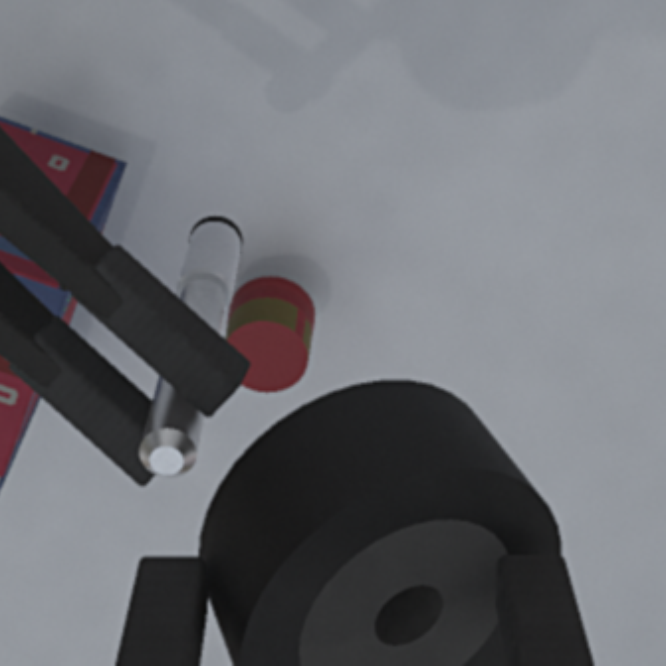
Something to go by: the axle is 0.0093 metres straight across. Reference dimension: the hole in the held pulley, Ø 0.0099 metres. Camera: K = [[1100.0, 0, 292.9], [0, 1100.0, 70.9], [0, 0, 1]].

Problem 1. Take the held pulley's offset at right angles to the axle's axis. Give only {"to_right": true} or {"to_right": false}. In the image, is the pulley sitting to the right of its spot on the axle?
{"to_right": true}
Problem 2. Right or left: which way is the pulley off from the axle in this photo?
It's off to the right.
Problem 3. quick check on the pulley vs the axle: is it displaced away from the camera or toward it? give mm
toward the camera, 5.9 mm
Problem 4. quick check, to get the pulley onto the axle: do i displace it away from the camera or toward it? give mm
away from the camera, 5.9 mm
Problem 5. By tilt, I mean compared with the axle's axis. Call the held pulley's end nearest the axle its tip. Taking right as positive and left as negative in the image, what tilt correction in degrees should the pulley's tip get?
23°
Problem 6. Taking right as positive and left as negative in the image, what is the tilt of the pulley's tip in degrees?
-23°
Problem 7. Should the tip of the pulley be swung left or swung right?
It should be swung right.
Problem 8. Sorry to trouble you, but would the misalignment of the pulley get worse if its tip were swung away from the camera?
No
